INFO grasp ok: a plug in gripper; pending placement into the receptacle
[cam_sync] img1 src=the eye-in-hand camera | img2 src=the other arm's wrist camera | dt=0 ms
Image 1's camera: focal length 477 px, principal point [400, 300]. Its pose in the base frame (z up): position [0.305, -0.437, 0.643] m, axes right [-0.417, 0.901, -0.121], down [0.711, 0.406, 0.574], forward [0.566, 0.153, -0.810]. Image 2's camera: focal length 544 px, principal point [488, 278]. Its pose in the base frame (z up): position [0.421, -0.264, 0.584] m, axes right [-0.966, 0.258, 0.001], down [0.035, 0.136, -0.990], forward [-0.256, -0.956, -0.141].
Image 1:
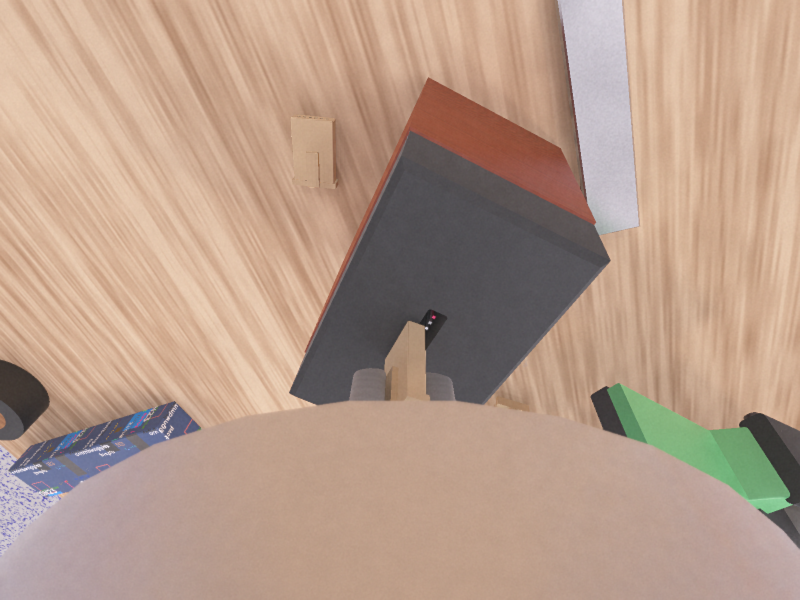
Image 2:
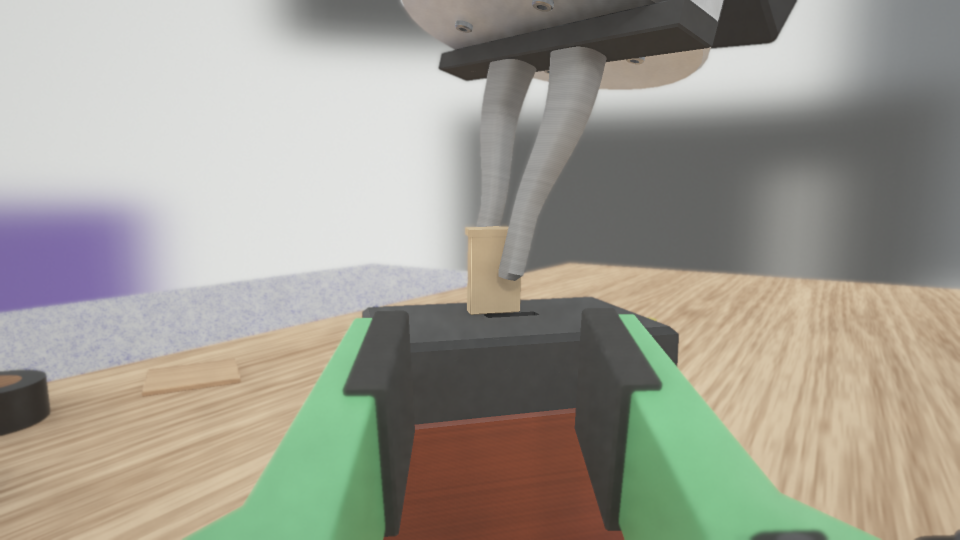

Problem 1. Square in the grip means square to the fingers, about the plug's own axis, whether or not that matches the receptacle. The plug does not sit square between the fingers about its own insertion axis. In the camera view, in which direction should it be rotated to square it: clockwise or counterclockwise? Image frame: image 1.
Counterclockwise
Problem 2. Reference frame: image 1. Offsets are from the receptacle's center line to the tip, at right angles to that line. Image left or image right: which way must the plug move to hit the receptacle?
Image right
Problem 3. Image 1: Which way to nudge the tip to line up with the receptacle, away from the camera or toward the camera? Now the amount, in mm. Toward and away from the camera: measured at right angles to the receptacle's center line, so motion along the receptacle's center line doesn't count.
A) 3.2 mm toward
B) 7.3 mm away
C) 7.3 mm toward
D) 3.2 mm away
A
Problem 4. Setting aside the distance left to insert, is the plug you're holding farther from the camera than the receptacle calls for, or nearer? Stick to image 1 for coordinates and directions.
Farther
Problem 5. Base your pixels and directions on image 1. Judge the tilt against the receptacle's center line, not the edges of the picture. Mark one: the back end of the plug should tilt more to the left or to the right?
left
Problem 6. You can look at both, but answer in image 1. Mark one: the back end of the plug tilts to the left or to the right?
right
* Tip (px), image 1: [404, 343]
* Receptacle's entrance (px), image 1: [424, 334]
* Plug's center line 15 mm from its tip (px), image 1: [403, 388]
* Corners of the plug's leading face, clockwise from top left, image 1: [408, 319], [425, 325], [400, 364], [384, 359]
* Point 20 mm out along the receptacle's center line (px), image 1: [416, 394]
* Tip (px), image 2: [493, 311]
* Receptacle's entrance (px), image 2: [511, 314]
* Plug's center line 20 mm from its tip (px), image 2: [495, 243]
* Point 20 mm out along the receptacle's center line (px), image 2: [512, 245]
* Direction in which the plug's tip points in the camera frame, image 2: [-0.02, 0.97, 0.24]
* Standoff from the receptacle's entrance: 0.6 mm
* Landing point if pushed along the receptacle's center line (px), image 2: [493, 313]
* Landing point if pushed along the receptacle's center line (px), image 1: [404, 341]
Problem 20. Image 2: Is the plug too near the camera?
No
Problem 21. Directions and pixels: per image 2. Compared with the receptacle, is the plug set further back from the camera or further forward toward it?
Further back
